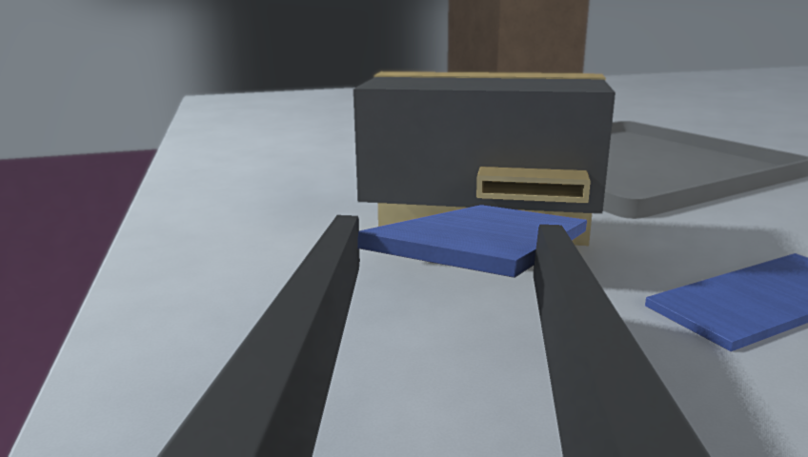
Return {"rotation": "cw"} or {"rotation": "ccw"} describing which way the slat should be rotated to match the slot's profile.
{"rotation": "ccw"}
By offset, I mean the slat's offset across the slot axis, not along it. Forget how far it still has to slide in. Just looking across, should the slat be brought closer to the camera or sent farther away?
closer
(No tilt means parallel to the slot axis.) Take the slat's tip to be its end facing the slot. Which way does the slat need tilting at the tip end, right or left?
Left
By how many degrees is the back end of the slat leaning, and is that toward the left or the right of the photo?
13°, toward the left.
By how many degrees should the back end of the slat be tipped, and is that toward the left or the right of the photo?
13°, toward the right.
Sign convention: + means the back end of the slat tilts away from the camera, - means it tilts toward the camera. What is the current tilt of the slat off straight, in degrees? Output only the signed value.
-15
